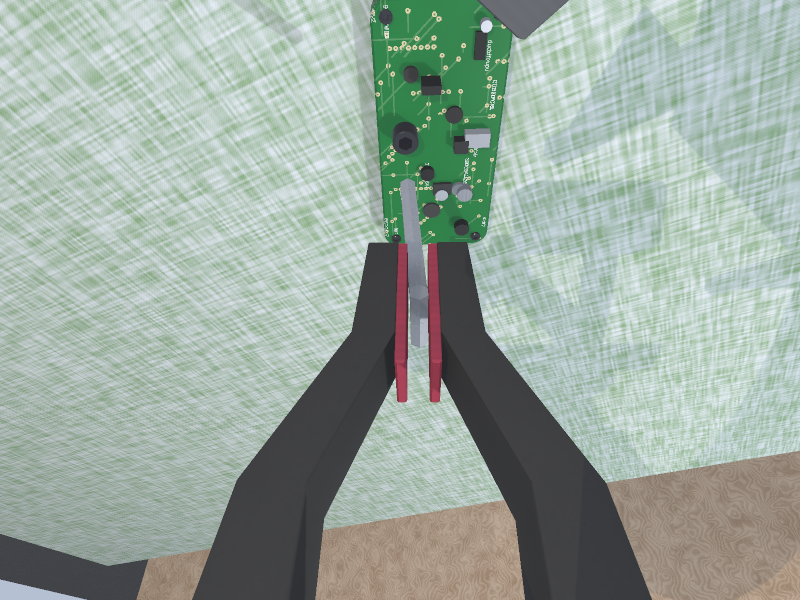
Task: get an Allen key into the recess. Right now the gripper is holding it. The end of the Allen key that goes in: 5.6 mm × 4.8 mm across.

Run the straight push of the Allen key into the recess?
No. Tilt the Allen key's back end 2.0° left, pivoting on its leading end. Move the Allen key 4.3 mm away from the camera. Then guide it straight in.
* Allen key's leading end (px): (407, 184)
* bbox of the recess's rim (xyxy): [398, 137, 412, 150]
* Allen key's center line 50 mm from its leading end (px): (418, 293)
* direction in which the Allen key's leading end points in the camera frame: [-0.05, -0.74, 0.67]
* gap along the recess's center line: 33.2 mm
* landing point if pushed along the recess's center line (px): (405, 133)
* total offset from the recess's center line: 4.3 mm
